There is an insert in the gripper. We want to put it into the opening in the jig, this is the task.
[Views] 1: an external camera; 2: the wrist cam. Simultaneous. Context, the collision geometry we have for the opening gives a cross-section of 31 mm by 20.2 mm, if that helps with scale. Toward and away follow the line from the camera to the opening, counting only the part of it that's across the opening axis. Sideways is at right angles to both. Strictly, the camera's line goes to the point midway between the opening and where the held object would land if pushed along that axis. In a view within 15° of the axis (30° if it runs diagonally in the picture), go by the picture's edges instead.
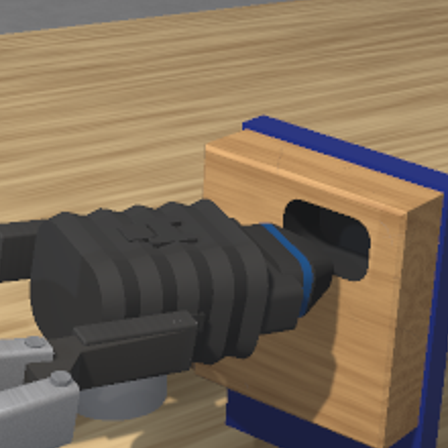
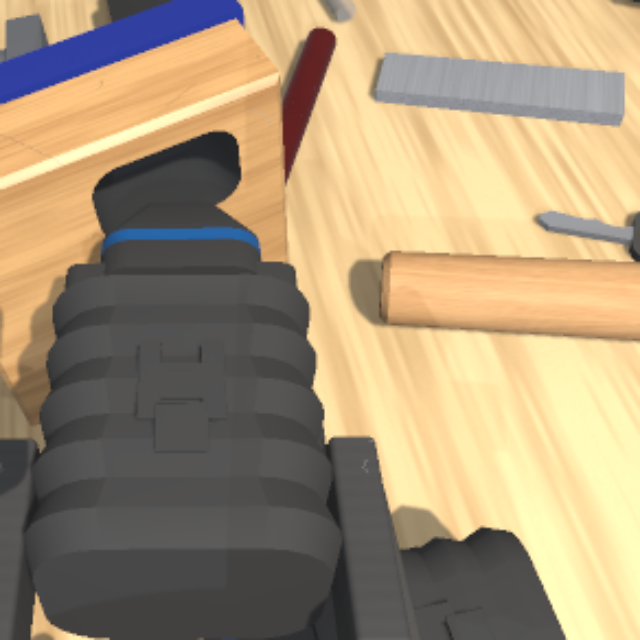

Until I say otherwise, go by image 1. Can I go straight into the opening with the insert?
No. Swing the insert's rear end 16.5° toward the bottom of the picture and 14.9° nearer to the camera, pivoting on its tip. Turn it 7.9° anticlockwise, as seen from its rear end. Shift the insert 5 mm toward the top of the picture and 4 mm nearer to the camera. Then slide it straight in.
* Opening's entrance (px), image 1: (325, 240)
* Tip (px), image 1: (318, 264)
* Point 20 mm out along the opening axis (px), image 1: (283, 261)
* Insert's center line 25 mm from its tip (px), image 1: (242, 275)
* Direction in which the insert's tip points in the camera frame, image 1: [0.73, -0.09, 0.68]
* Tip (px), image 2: (180, 219)
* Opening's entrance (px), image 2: (169, 187)
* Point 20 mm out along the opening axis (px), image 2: (209, 255)
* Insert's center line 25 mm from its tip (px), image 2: (181, 315)
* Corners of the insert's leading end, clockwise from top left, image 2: (141, 202), (219, 201), (218, 236), (143, 237)
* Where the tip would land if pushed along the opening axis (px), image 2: (175, 210)
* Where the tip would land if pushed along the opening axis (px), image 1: (324, 261)
